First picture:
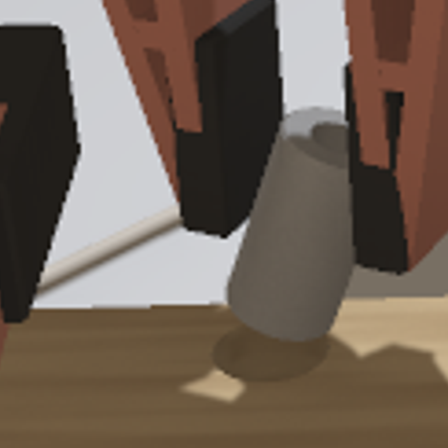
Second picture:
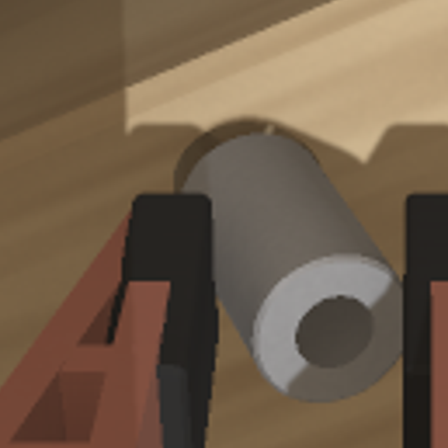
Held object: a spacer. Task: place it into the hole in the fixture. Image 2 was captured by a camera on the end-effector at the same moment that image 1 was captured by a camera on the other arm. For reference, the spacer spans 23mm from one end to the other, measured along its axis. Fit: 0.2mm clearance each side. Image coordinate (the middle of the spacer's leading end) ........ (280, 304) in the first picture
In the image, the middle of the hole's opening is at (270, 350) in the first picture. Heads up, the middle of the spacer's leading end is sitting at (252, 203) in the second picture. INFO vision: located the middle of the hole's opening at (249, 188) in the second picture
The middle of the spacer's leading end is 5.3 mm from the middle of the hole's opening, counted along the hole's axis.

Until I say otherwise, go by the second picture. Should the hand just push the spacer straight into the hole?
No. Tilt the spacer's rear end 18.6° to the left and 8.0° further from the camera, pivoting on its tip. Shift the spacer 1.9 mm further from the camera. Then slide it straight in.
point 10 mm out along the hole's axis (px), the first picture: (265, 275)
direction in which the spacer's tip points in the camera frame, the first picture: [-0.33, 0.84, 0.44]
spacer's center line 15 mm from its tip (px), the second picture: (303, 282)
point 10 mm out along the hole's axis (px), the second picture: (242, 250)
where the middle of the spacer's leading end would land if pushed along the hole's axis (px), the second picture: (256, 171)
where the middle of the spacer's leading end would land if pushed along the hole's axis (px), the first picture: (283, 343)

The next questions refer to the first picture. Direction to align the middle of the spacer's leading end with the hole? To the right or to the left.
left

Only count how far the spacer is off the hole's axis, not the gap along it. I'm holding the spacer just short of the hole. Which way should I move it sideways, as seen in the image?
Left.

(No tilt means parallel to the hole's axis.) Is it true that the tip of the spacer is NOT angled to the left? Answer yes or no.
no
